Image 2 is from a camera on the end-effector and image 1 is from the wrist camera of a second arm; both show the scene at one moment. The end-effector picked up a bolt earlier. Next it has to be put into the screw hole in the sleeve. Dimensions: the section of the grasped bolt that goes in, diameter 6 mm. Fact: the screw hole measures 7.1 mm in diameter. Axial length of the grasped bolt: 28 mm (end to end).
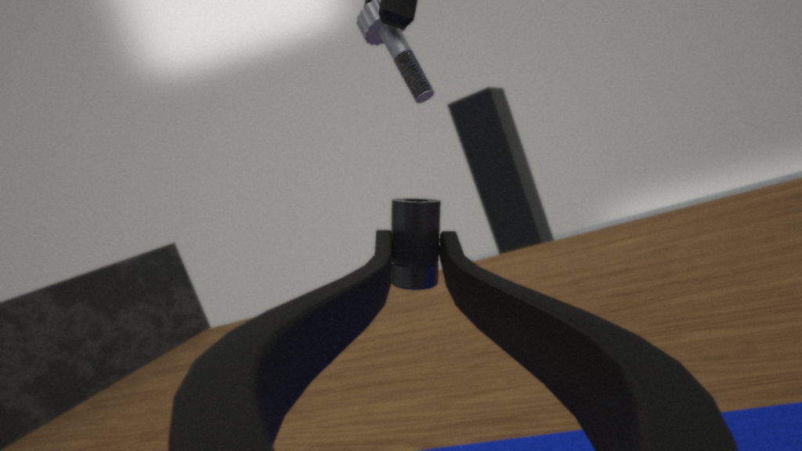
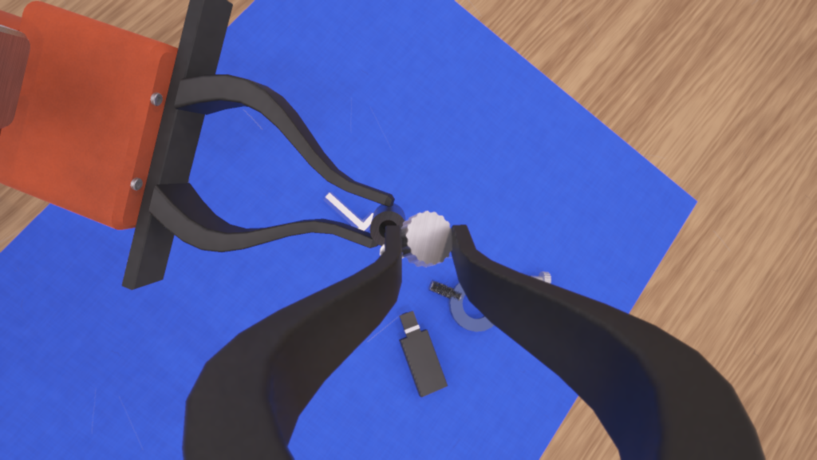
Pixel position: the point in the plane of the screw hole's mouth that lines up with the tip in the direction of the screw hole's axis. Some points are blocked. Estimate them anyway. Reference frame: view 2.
(388, 234)
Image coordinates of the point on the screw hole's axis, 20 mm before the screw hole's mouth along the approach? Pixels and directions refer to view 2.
(387, 240)
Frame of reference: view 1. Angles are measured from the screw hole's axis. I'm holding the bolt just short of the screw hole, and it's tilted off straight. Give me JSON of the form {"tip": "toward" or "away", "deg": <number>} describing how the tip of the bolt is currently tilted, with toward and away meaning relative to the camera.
{"tip": "toward", "deg": 16}
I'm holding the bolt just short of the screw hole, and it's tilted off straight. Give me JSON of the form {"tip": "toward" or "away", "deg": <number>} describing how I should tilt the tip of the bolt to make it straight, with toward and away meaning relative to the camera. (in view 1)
{"tip": "away", "deg": 16}
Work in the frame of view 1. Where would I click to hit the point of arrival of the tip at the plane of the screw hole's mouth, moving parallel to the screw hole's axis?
(422, 200)
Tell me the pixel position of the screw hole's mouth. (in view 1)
(416, 200)
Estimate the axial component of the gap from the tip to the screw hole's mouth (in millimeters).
28.0 mm
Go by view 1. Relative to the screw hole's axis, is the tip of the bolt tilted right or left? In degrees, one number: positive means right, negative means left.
28
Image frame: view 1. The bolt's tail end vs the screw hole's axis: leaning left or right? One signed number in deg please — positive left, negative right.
28
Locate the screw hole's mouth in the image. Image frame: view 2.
(388, 229)
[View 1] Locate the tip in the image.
(425, 97)
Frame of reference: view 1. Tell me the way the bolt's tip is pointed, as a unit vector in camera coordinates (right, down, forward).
[0.45, 0.88, -0.15]
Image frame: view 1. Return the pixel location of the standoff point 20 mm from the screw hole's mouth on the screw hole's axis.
(418, 127)
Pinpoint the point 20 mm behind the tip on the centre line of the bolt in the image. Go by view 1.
(392, 37)
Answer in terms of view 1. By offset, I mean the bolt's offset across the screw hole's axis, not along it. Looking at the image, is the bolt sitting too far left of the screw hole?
No
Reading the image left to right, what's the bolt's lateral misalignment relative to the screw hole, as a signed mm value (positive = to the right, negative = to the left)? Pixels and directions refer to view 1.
+1.8 mm
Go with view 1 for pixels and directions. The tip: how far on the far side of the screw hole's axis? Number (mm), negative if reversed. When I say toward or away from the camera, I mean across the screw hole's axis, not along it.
1.0
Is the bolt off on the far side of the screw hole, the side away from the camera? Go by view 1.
Yes
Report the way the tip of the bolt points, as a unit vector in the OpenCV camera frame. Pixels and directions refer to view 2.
[-0.44, 0.18, 0.88]
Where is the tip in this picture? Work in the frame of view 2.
(387, 252)
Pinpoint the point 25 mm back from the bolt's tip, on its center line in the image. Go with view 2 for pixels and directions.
(425, 239)
